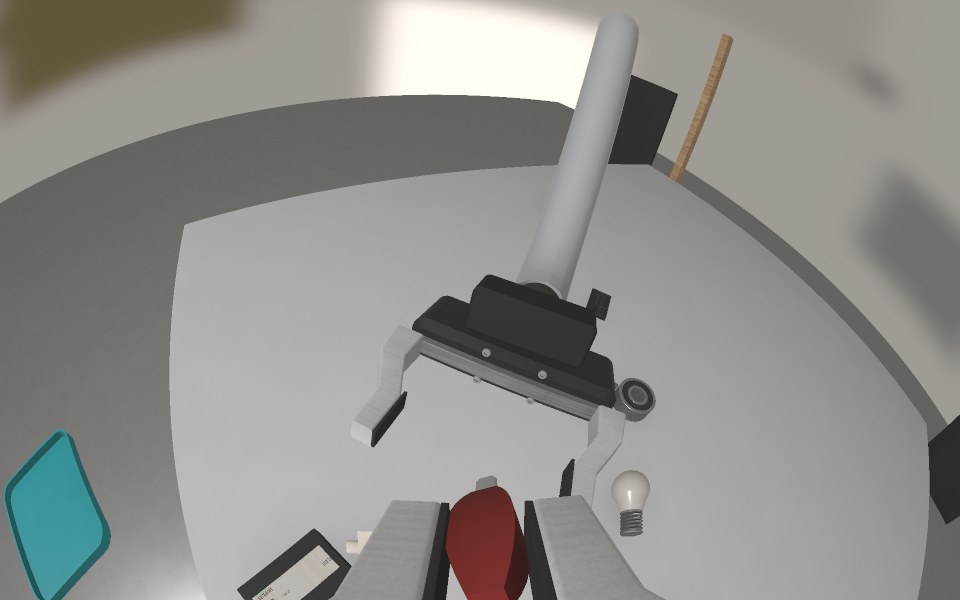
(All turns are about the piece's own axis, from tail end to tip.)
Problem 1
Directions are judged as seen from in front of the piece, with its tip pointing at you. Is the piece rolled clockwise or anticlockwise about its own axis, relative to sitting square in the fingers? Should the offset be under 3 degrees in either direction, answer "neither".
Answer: clockwise

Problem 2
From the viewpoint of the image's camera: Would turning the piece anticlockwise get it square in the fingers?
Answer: no

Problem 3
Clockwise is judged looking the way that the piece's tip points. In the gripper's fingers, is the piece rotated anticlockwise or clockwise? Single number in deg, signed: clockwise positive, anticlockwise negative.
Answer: -15
